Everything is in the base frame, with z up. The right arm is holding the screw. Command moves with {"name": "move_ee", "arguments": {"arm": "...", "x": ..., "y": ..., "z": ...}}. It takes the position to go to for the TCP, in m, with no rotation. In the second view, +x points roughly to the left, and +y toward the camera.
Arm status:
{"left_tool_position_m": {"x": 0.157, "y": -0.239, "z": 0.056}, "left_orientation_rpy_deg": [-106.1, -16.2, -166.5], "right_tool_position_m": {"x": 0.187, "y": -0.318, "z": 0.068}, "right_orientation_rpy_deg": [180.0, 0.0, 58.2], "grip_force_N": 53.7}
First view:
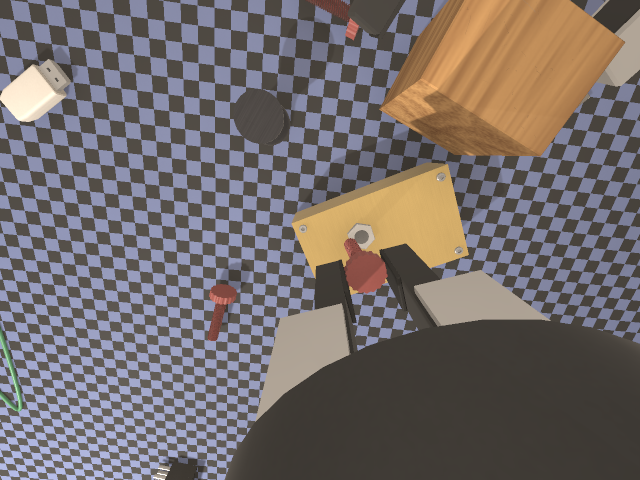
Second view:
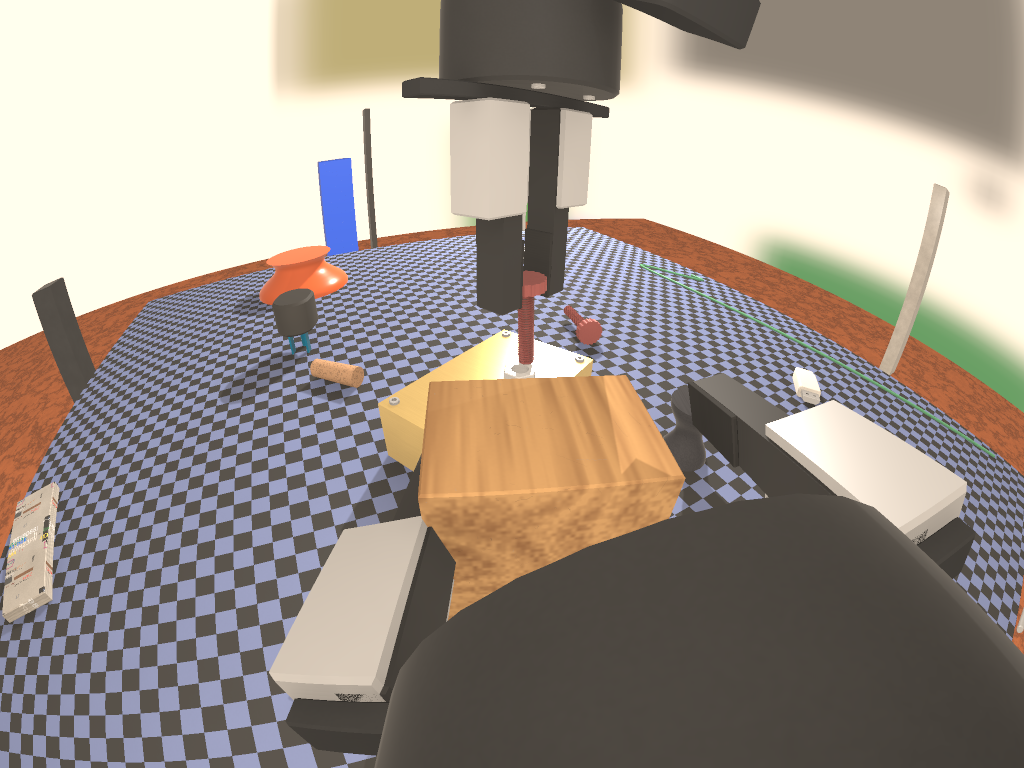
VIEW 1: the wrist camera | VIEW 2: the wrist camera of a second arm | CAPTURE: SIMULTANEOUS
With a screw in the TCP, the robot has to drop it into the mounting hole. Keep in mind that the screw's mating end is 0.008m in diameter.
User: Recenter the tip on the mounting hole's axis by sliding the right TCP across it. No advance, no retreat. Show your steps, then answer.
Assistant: Now at {"x": 0.187, "y": -0.318, "z": 0.068}
Move by {"x": 0.002, "y": 0.008, "z": 0.000}
x: 0.187 + 0.002 = 0.189
y: -0.318 + 0.008 = -0.310
z: 0.068 + 0.000 = 0.068
So: {"name": "move_ee", "arguments": {"arm": "right", "x": 0.189, "y": -0.310, "z": 0.068}}
